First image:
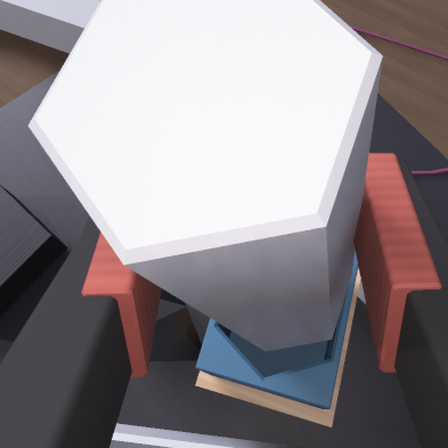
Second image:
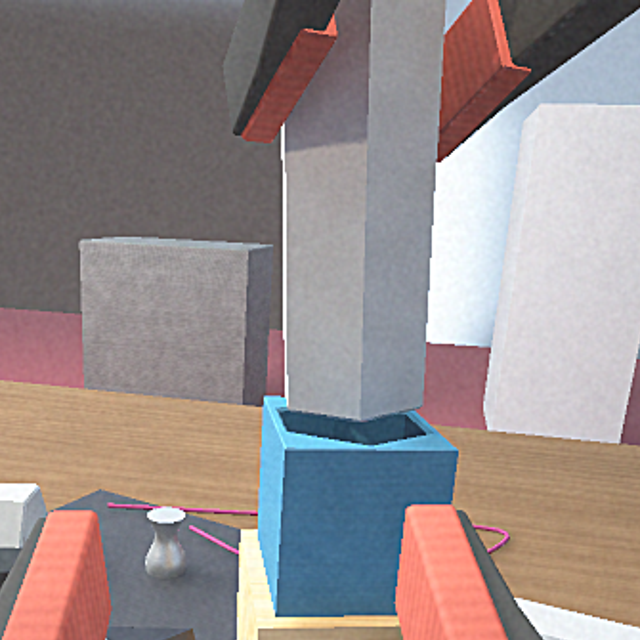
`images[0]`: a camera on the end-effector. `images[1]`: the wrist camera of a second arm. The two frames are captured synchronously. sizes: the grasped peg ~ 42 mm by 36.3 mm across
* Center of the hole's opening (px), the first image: [281, 307]
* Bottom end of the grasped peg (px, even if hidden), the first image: [288, 286]
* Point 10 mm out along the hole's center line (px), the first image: [281, 302]
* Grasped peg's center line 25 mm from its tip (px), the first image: [282, 272]
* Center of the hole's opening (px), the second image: [351, 420]
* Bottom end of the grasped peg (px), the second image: [350, 400]
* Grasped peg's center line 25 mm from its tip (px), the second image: [352, 311]
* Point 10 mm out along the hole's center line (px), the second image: [354, 384]
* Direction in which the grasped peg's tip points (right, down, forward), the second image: [0.02, 0.94, 0.35]
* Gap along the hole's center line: 4.1 mm
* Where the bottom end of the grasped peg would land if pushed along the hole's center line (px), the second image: [349, 414]
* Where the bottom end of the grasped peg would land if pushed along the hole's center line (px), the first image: [288, 289]

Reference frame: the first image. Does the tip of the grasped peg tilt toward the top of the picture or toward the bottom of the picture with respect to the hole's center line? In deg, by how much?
Up, 1 degree

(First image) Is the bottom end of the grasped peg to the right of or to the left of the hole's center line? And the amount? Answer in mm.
Right, 2.4 mm

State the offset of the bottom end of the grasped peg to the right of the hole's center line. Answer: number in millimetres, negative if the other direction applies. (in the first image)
2.4

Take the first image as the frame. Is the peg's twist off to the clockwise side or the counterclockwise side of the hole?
clockwise

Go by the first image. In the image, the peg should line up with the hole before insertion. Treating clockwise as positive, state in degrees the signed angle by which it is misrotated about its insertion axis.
+5°

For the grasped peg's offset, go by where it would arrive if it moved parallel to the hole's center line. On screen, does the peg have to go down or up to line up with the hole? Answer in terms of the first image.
Down

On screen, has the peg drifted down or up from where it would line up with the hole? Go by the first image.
Up

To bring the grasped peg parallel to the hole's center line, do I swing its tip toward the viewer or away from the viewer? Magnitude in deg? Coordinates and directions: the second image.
Toward, 3 degrees

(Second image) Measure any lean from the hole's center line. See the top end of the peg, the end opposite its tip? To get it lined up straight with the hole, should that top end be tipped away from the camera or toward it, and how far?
Away from the camera, 3 degrees.
